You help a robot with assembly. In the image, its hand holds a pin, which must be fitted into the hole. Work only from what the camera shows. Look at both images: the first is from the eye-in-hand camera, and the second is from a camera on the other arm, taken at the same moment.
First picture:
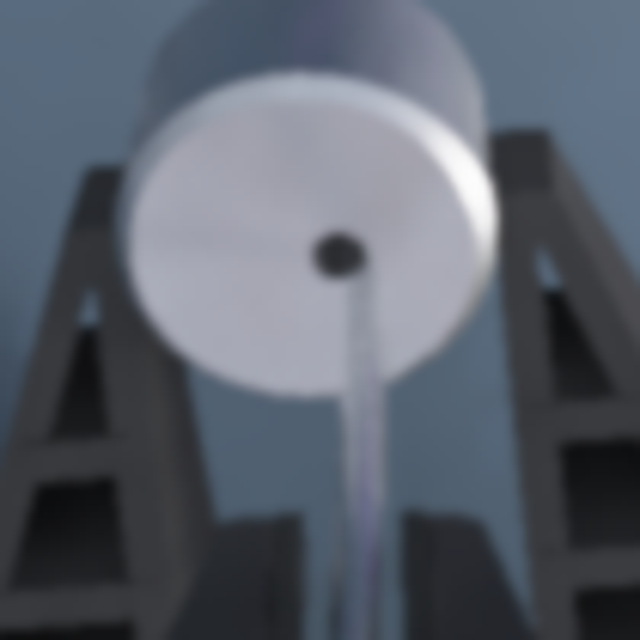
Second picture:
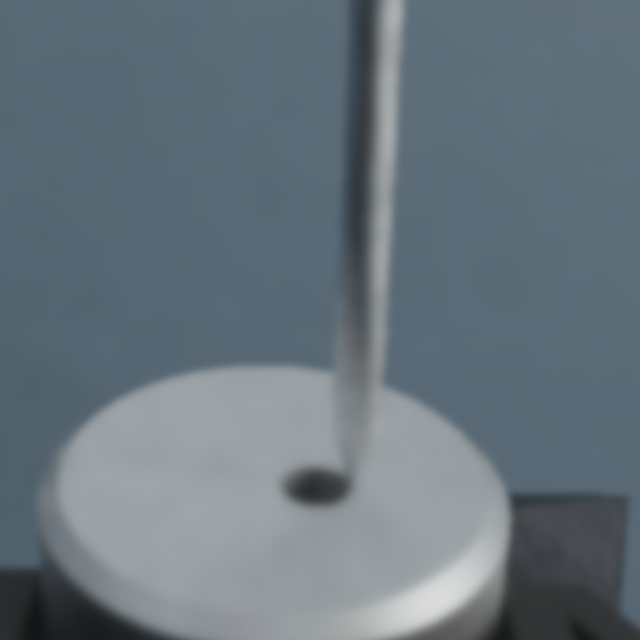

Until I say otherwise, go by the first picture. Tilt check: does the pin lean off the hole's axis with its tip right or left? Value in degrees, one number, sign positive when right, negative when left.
+1.2
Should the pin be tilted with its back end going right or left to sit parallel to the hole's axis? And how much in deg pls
right, 1.2°
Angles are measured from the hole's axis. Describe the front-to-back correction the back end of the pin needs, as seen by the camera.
Leaning away from the camera
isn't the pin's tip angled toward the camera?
no
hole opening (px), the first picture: (338, 256)
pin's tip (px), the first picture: (369, 259)
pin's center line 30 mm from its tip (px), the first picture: (357, 563)
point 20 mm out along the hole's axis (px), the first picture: (333, 460)
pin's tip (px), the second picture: (353, 488)
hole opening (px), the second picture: (315, 486)
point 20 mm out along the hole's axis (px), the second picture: (333, 140)
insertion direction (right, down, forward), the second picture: [-0.01, 0.87, 0.49]
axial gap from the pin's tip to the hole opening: 0 mm
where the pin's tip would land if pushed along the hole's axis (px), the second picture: (353, 491)
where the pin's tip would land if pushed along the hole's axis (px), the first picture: (369, 258)
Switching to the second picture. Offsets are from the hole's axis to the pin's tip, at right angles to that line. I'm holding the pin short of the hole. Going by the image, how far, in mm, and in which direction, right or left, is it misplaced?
2 mm, right
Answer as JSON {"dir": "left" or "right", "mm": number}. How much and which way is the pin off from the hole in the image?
{"dir": "right", "mm": 2}
